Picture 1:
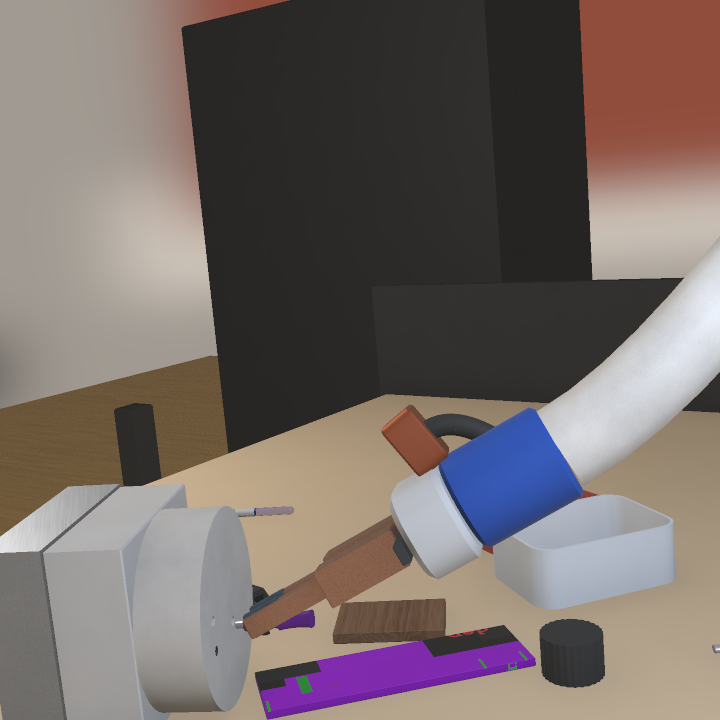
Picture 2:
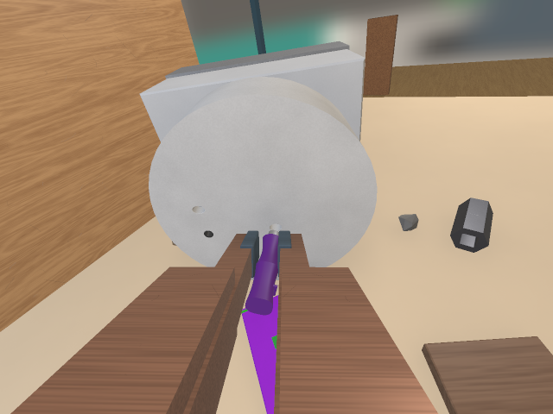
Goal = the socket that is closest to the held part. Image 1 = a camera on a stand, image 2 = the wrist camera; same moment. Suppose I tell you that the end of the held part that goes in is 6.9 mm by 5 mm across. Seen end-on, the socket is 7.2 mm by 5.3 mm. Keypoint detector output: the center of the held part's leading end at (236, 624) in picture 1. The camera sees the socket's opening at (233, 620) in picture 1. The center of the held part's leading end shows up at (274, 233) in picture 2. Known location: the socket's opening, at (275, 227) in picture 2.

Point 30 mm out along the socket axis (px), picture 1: (277, 619)
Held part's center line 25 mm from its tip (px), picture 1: (272, 621)
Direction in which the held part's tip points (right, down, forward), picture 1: [-0.96, 0.14, 0.23]
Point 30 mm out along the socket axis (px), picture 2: (274, 266)
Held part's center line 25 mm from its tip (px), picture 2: (268, 262)
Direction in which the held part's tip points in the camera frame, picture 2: [0.12, -0.53, 0.84]
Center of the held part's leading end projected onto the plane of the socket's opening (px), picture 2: (274, 230)
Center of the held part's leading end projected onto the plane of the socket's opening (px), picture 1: (232, 624)
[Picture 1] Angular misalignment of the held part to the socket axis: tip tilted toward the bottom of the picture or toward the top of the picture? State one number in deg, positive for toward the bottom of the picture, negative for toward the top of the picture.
+3
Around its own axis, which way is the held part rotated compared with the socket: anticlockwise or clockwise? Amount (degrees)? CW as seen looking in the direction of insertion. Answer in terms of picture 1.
18° clockwise
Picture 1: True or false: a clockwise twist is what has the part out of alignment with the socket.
True
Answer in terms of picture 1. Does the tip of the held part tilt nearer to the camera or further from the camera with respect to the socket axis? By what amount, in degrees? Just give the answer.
7° further
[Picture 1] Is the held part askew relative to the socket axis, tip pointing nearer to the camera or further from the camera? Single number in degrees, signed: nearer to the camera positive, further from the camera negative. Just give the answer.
-7
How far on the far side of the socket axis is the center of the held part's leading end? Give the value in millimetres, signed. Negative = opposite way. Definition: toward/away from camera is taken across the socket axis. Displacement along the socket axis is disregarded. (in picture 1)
-0.1
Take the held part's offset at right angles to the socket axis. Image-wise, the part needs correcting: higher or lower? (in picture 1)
Higher
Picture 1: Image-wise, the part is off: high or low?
Low
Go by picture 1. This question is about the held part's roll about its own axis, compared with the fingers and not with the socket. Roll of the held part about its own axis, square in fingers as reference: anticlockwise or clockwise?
Clockwise
